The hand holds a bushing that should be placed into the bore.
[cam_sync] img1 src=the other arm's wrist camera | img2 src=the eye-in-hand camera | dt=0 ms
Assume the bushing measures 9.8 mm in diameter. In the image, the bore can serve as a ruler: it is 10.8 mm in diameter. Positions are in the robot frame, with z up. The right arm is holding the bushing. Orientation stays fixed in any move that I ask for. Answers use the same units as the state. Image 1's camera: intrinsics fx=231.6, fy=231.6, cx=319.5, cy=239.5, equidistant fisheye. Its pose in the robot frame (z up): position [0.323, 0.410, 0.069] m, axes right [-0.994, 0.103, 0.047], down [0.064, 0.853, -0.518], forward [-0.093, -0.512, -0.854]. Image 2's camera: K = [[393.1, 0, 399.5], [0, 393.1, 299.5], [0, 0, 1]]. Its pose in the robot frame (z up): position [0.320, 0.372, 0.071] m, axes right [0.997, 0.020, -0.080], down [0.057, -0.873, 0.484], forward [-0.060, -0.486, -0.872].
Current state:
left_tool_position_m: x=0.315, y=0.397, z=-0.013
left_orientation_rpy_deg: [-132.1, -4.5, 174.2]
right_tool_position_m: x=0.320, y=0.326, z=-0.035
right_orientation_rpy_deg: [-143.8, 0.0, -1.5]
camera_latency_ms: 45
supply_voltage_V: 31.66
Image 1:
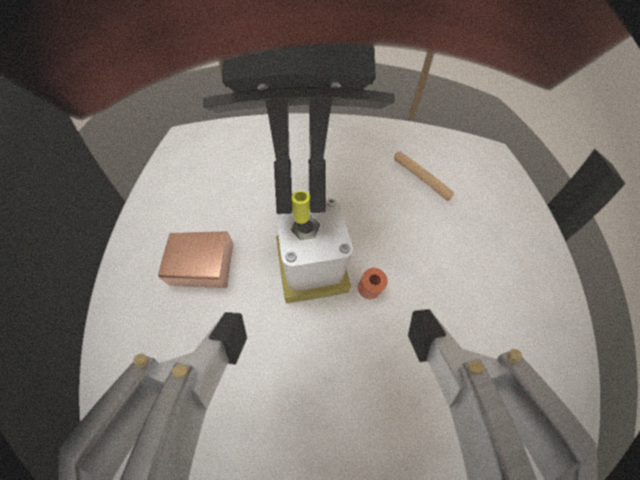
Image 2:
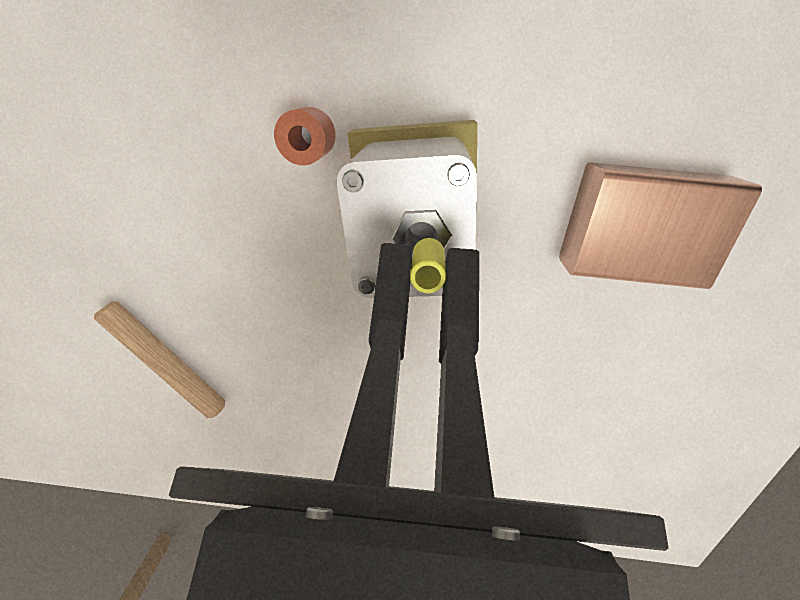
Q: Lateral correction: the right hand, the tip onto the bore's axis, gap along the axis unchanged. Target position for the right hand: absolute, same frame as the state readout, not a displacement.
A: x=0.317, y=0.328, z=-0.035
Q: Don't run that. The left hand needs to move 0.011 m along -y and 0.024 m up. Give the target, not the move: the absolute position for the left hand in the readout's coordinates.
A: x=0.315, y=0.386, z=0.011
